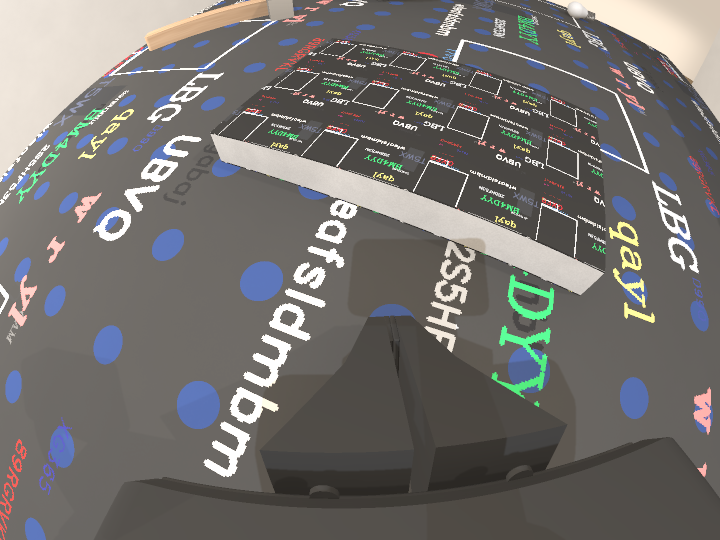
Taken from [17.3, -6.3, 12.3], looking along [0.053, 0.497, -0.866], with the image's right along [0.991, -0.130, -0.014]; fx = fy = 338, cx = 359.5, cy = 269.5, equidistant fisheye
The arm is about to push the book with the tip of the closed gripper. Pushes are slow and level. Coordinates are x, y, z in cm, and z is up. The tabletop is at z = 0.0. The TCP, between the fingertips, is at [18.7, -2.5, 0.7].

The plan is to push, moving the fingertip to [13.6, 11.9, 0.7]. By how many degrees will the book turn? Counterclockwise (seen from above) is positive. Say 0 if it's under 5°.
-19

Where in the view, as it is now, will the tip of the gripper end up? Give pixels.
[265, 118]

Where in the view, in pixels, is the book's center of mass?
[430, 121]

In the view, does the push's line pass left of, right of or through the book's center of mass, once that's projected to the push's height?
Left of it
